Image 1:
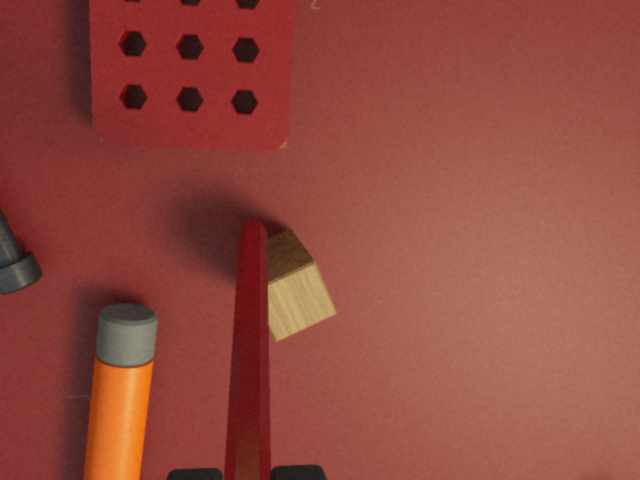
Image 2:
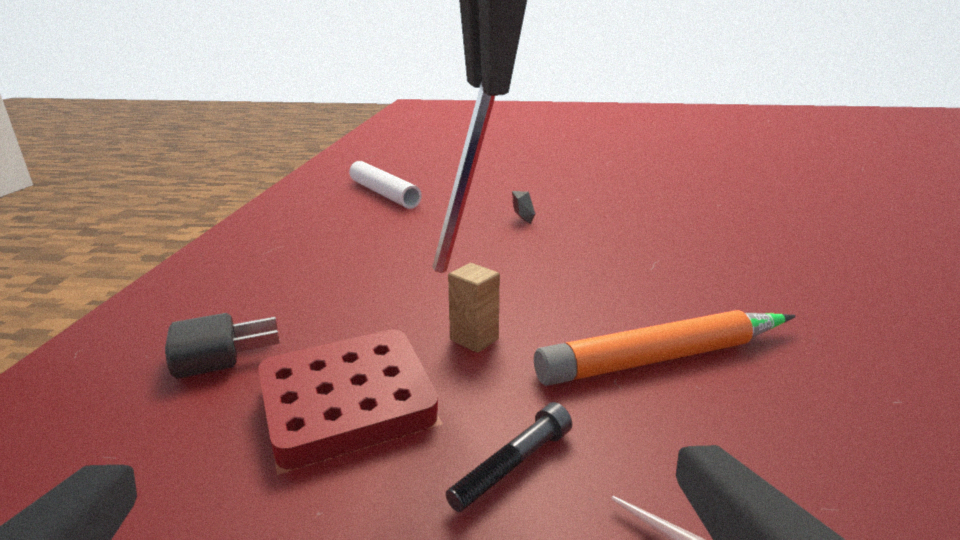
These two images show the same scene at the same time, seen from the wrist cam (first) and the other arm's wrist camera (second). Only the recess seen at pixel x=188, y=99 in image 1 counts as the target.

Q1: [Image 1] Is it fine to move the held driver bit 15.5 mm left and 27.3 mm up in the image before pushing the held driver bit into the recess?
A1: Not yet. Tilt the held driver bit's tail end 14° up in the image, pivoting on its tip. Then make that move, and push it straight in.
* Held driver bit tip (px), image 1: (253, 231)
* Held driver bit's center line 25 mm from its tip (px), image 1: (251, 291)
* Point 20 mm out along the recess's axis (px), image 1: (181, 103)
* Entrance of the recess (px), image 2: (391, 371)
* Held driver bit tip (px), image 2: (439, 270)
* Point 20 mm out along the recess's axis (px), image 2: (389, 330)
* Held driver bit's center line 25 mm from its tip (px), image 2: (454, 214)
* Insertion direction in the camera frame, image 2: [-0.05, 0.85, 0.52]
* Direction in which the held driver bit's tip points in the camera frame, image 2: [-0.27, 0.87, 0.42]
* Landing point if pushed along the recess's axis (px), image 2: (438, 331)
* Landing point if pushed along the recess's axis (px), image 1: (252, 203)
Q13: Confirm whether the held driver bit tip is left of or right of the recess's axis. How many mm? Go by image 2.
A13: 19.8 mm right
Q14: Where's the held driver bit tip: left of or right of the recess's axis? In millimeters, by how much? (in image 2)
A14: 19.8 mm right
